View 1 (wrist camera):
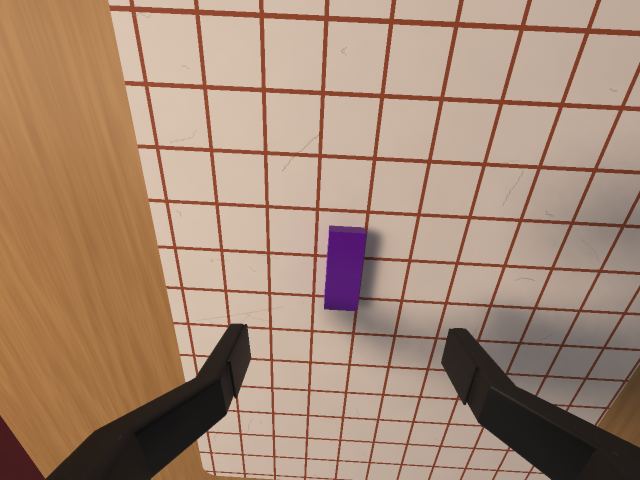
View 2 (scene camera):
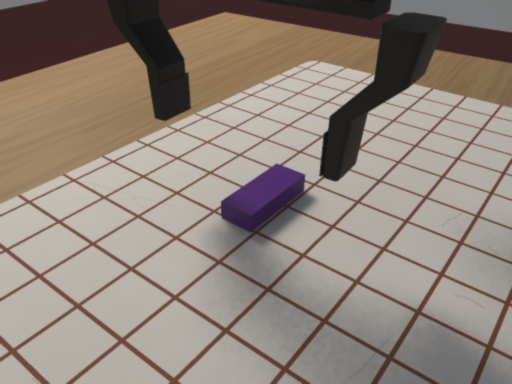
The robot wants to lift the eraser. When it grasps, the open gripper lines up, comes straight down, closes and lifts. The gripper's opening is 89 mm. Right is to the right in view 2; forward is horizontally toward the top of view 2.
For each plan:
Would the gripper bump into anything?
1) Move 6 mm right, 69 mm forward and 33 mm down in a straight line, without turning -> No.
